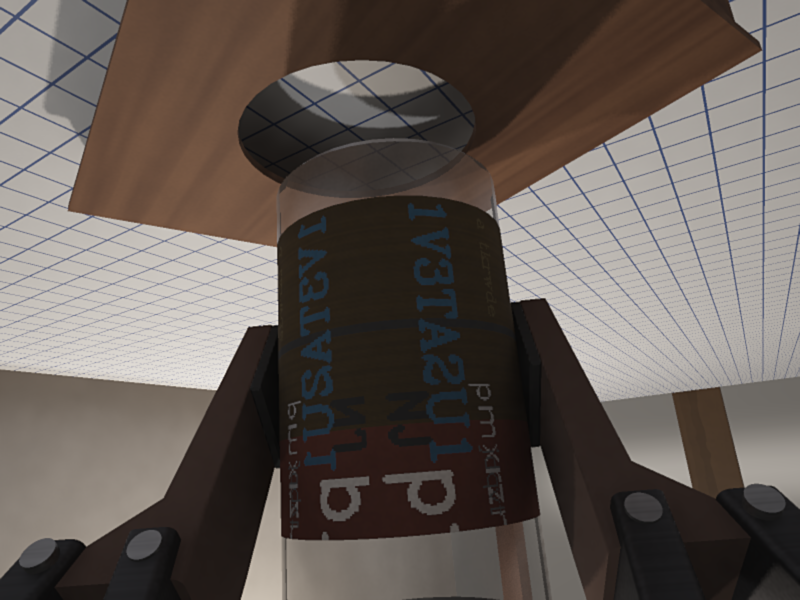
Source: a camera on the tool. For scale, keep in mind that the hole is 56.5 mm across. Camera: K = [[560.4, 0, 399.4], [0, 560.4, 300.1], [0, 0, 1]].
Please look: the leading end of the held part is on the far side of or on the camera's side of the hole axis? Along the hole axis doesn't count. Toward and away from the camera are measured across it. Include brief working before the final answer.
Leading end at (385, 194), hole at (359, 142)
Gap along the axis ≈ 12.4 mm
Pushed straight in, it lands at (382, 150)
Its miss has a component of 8.6 px away from the camera
Scale that way ≈ 2.28 px/mm
Offset = 8.6 / 2.28 = 3.8 mm
=> Far side
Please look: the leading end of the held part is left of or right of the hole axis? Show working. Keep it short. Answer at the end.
Leading end at (385, 194), hole at (359, 142)
Gap along the axis ≈ 12.4 mm
Pushed straight in, it lands at (382, 150)
Its miss has a component of 22.4 px right
Scale that way ≈ 4.08 px/mm
Offset = 22.4 / 4.08 = 5.5 mm
=> Right
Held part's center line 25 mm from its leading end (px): (393, 292)
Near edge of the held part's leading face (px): (383, 138)
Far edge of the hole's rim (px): (364, 197)
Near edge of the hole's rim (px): (350, 60)
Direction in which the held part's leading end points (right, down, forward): [-0.08, -0.95, 0.29]
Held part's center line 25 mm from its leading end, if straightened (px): (393, 292)
